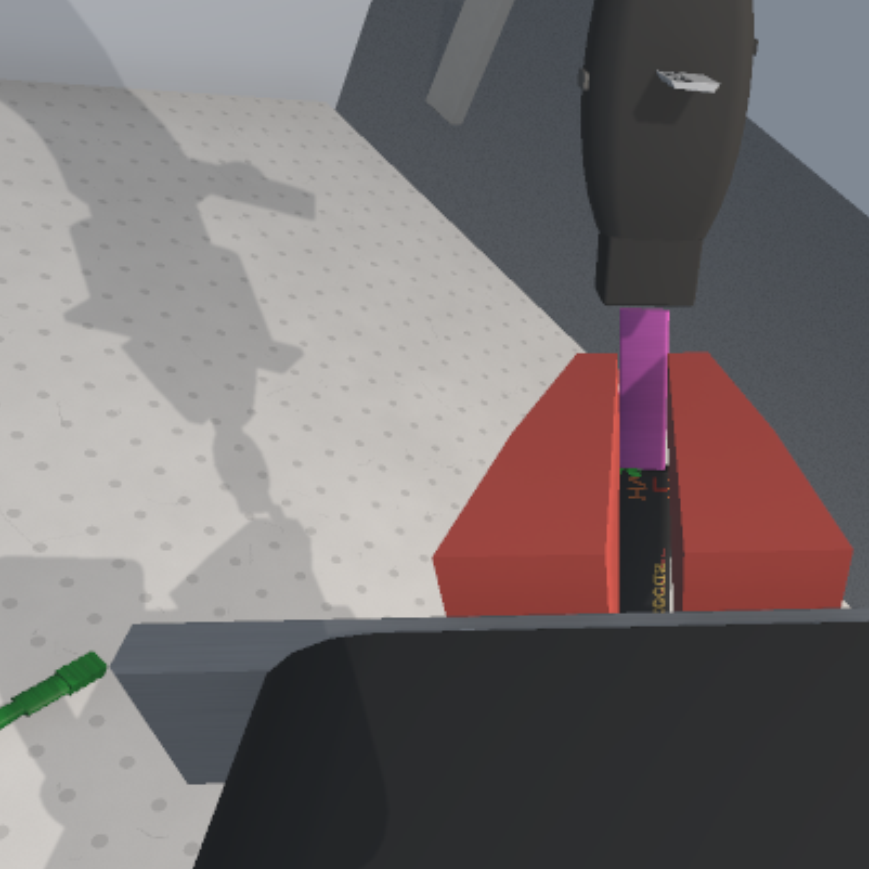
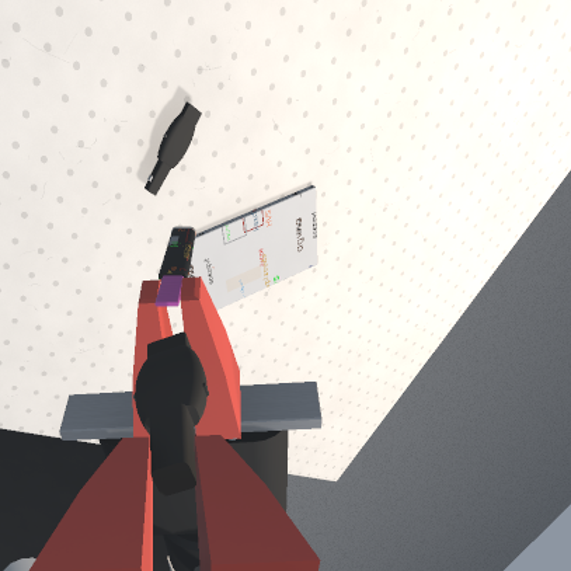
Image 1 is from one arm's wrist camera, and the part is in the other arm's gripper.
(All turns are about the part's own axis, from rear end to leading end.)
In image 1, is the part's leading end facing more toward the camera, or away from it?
away
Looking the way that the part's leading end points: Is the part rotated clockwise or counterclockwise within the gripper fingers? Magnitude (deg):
19 deg counterclockwise
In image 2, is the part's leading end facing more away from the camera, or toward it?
away
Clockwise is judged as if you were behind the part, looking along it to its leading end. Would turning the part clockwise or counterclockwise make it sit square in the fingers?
clockwise
